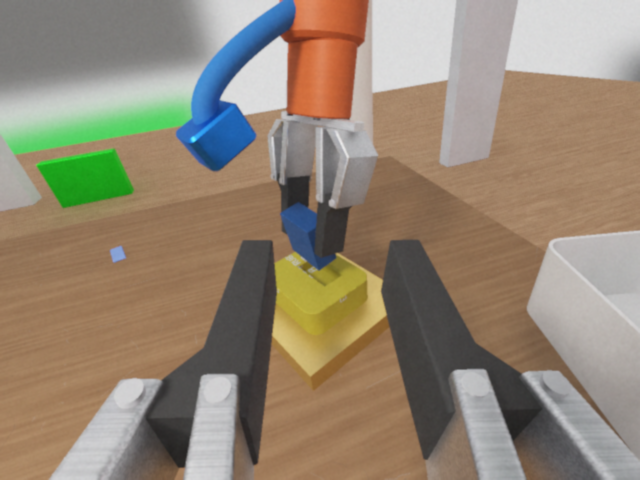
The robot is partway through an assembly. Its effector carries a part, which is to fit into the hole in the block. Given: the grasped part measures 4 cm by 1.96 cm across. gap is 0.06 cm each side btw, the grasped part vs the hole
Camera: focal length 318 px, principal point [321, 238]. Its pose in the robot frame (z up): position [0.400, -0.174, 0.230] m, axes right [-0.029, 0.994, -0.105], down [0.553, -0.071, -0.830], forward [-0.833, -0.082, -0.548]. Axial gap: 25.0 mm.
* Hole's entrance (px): [319, 269]
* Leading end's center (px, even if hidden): [314, 254]
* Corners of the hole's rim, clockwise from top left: [298, 265], [314, 255], [342, 273], [325, 284]
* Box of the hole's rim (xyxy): [298, 255, 342, 284]
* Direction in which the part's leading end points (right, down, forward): [0.20, 0.74, 0.64]
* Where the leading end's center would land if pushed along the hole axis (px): [317, 275]
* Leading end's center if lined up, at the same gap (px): [316, 247]
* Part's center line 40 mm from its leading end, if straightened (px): [308, 214]
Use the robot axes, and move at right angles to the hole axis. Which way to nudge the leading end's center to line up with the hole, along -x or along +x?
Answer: -x
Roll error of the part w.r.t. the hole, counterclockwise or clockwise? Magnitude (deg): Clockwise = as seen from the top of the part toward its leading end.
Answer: Clockwise, 3°
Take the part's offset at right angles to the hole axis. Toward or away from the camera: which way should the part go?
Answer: Away from the camera
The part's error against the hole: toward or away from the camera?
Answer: Toward
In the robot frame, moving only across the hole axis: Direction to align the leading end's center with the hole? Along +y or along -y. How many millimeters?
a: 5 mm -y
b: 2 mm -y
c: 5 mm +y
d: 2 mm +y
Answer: d
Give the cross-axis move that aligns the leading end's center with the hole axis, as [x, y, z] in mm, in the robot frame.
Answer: [-9.3, 1.7, 0.0]
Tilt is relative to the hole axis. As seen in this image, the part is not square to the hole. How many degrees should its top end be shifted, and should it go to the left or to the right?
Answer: 6 degrees, to the right
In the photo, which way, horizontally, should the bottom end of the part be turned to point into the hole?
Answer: Left
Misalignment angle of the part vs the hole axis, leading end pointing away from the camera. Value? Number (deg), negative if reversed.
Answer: +6
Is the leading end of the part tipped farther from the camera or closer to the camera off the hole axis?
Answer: Farther
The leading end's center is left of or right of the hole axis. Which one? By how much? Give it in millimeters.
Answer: Left, 3 mm
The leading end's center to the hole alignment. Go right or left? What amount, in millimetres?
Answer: Right, 3 mm
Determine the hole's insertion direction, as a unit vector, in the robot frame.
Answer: [0.00, 0.00, -1.00]
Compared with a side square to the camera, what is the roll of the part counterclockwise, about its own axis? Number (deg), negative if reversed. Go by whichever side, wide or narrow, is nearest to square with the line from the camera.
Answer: +26
